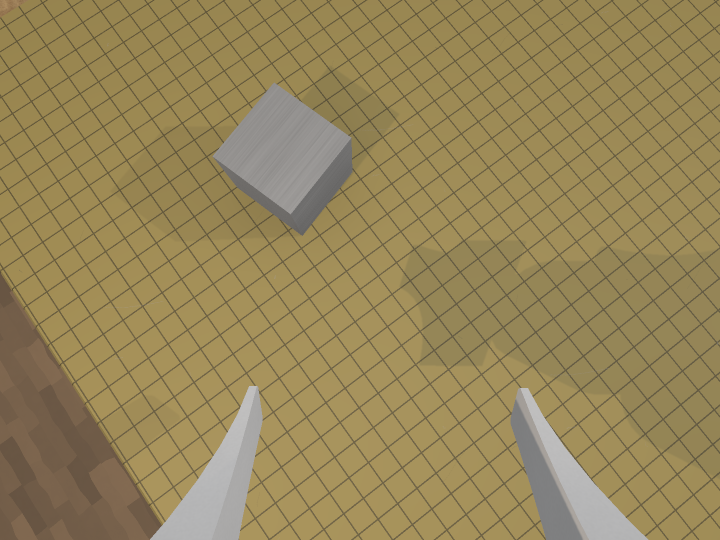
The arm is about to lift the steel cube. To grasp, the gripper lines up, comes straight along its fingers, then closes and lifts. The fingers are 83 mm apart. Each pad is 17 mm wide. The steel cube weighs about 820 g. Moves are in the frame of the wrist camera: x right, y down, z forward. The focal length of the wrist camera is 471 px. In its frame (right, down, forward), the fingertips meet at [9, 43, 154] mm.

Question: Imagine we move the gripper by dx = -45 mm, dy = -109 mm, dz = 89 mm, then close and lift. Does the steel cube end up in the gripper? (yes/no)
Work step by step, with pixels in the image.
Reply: Open fingertips: [209, 141] and [370, 143]
Their height above the table: 31 mm
Way in: clear.
The fingers overlap it by 29 mm from their tips.
Width at the pads: 65 mm
Once gripped, the pads press on it head-on.
Weight: about 820 g
Center of mass: [289, 165]
The pads can hold that.
Answer: yes
